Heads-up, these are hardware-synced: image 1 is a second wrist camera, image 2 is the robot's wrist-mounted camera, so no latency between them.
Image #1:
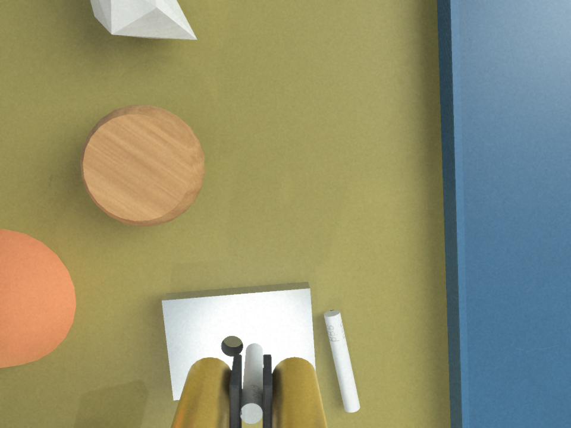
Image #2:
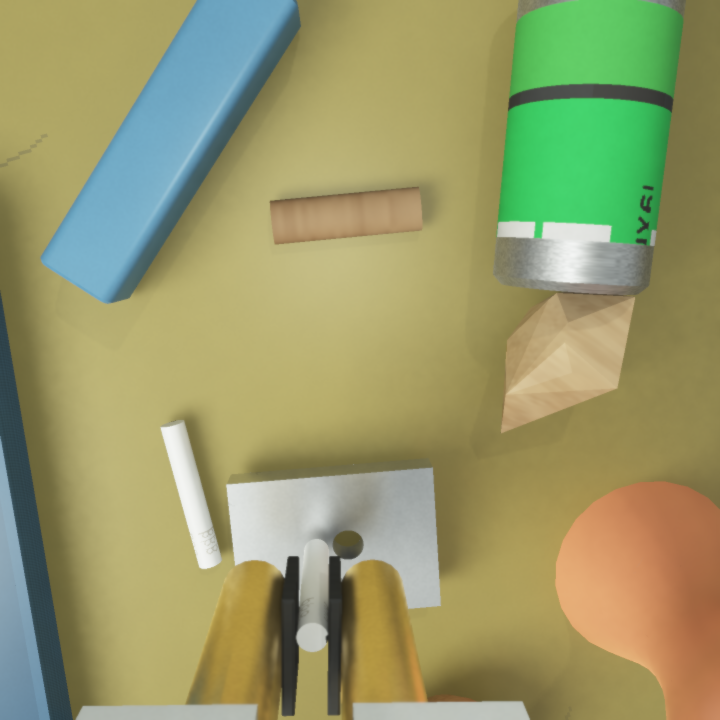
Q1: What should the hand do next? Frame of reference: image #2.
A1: Move the grasped part 7.6 mm right. Then guide it straight in.
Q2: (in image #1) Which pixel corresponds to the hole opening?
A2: (232, 346)
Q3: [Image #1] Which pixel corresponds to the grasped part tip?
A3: (254, 351)
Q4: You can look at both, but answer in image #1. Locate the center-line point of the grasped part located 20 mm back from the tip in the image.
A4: (252, 380)
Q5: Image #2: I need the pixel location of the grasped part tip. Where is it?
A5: (316, 550)
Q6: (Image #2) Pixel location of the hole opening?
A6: (348, 545)
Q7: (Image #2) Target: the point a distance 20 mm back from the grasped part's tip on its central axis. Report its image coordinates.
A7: (314, 591)
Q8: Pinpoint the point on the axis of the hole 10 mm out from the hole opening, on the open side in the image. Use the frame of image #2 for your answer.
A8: (349, 563)
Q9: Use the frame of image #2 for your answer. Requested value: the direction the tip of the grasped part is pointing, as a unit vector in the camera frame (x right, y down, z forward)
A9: [-0.04, -0.16, 0.99]
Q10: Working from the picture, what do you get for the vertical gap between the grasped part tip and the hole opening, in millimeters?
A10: 3.5
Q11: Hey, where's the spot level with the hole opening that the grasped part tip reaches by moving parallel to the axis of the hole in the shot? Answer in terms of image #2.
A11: (316, 544)
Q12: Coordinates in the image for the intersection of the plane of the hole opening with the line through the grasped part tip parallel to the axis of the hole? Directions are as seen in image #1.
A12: (254, 346)
